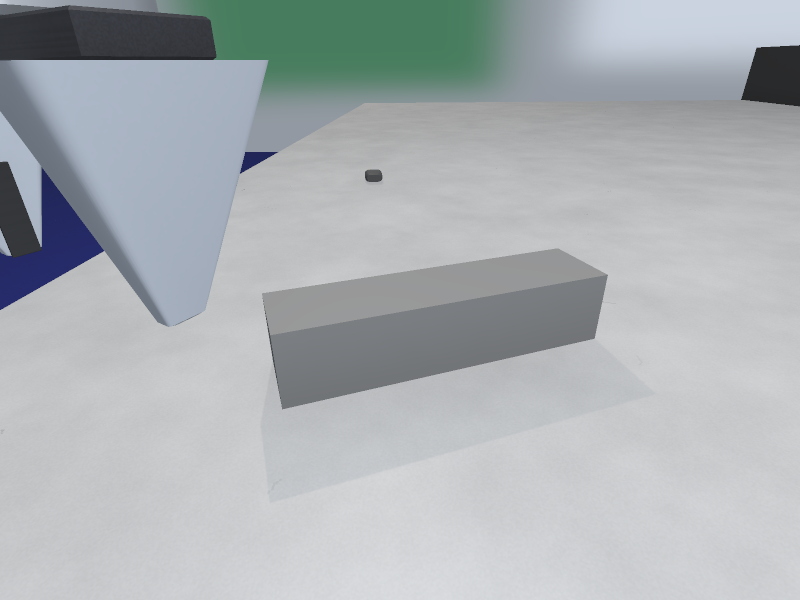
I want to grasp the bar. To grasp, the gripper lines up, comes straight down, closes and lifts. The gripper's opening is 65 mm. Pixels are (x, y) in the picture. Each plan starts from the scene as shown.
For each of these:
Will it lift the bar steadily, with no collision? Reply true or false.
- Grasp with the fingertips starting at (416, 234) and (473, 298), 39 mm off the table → false
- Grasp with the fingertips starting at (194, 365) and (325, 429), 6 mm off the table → false
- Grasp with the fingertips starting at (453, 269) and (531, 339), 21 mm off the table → true
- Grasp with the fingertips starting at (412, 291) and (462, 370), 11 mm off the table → true
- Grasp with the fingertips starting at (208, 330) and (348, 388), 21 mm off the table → false
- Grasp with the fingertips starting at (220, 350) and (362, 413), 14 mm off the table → false
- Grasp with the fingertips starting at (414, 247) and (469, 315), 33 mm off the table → false
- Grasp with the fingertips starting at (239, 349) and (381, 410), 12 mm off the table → false
